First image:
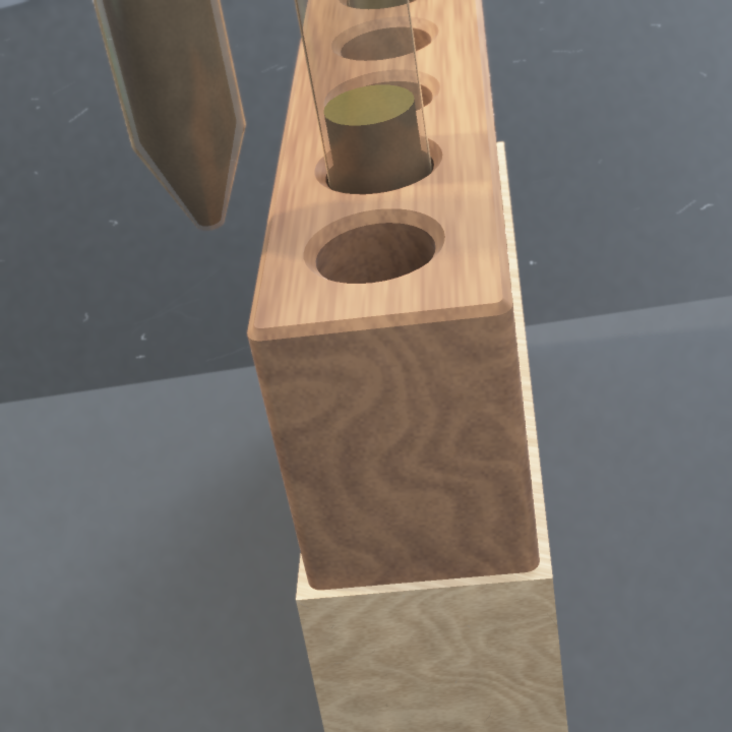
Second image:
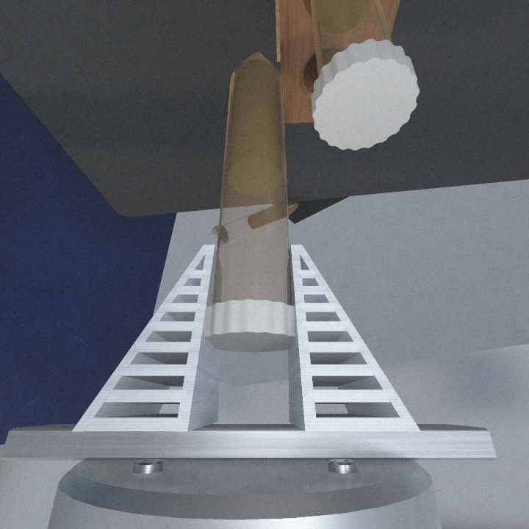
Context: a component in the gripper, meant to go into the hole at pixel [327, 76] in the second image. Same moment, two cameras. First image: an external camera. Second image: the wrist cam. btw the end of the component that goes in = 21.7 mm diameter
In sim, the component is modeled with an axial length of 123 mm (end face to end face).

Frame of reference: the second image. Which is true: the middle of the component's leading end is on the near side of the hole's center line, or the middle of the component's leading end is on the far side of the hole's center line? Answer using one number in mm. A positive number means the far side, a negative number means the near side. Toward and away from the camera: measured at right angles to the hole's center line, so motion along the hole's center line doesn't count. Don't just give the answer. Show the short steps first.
The second image: tip at (257, 58), hole at (327, 76)
The first image: tip at (210, 223), hole at (373, 244)
Let g be the gap along the axis, d the offset away from the second image's camera, and s the offset to the right in the second image
s ≈ -31.4 mm
In the second image it looks -14.4 mm out along the axis: 0.55 g + 0.83 d + 0.14 s = -14.4
In the first image it looks 9.5 mm out along the axis: 0.87 g - 0.5 d - 0.02 s = 9.5
Solving: g = 2.4 mm, d = -13.6 mm
So: -13.6

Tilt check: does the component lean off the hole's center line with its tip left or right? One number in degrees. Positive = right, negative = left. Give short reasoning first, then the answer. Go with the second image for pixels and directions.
Tip at (257, 58)
50 mm back along its center line: (255, 140)
If it were straight, that would be at (254, 140)
The difference has a component of 1.4 px right
At about 2.7 px/mm, that's 1.4 / 2.7 = 0.5 mm
Its rear end leans asin(0.5 / 50) = 1° that way, so its tip points left
So: -1

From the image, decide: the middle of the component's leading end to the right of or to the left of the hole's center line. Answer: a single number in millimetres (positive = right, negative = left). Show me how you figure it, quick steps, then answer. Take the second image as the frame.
Tip at (257, 58), hole at (327, 76)
Gap along the axis ≈ 2.4 mm
Pushed straight in, it lands at (257, 55)
Its miss has a component of 69.8 px left
Scale that way ≈ 2.22 px/mm
Offset = 69.8 / 2.22 = 31.4 mm
So: -31.4
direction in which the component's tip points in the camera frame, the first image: [0.14, 0.80, 0.58]
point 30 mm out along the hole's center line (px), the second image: (333, 120)
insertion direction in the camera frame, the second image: [0.01, -0.90, 0.43]
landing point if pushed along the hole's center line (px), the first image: (212, 234)

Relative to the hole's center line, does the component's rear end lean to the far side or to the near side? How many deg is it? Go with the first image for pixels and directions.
0 degrees
